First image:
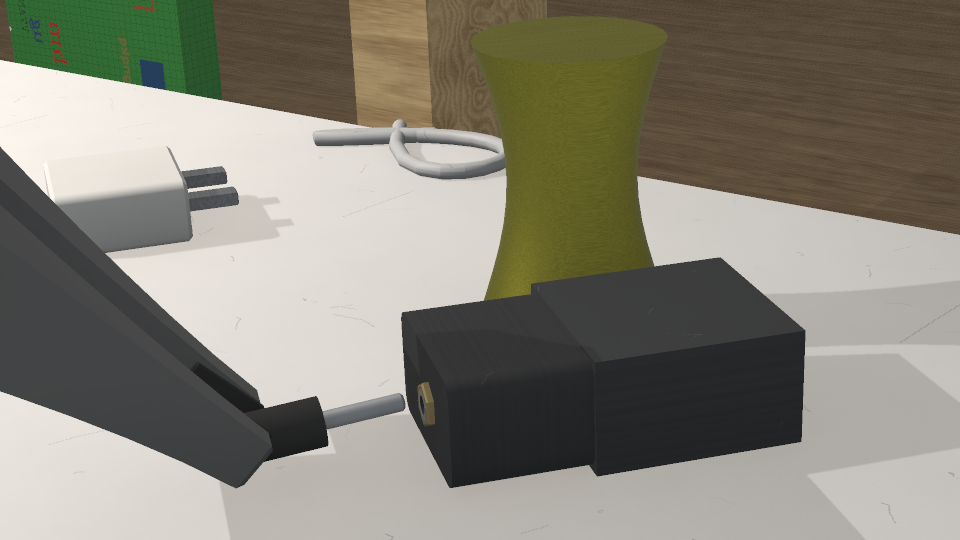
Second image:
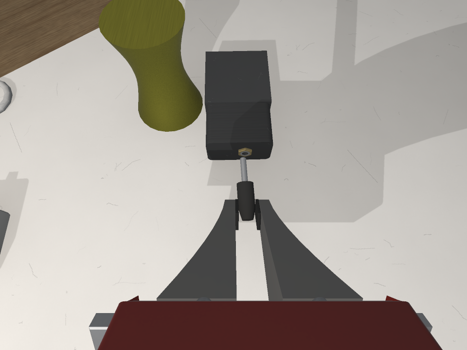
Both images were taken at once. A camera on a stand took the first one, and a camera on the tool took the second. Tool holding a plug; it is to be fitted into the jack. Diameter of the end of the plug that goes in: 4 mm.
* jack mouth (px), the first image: (422, 405)
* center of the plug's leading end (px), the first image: (403, 401)
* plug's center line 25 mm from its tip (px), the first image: (289, 428)
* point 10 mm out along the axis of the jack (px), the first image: (376, 412)
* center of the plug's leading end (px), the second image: (242, 157)
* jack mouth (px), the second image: (245, 153)
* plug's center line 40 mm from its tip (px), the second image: (247, 217)
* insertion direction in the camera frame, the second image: [-0.02, -0.92, 0.40]
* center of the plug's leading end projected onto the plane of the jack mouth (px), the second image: (242, 153)
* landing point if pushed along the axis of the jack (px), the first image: (420, 398)
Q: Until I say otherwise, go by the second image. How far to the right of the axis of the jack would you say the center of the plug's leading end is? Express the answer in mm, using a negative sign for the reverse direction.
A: -1.5
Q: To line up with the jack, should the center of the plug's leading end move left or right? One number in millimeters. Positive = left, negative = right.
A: -1.5
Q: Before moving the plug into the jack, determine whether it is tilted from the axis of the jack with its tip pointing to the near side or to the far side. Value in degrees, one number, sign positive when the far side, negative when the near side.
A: -4
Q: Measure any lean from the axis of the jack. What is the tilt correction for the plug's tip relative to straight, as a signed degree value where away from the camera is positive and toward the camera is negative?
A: +4°
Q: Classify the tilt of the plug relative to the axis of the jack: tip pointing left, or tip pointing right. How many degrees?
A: left, 2°
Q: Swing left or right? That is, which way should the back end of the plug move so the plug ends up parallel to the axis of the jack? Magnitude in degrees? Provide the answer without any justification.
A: left, 2°
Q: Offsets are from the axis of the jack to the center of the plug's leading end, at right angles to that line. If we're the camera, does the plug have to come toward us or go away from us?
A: away from us
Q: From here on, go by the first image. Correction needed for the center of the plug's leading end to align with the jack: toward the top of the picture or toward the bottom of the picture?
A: down
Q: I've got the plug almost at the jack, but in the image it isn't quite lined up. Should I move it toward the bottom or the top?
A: bottom
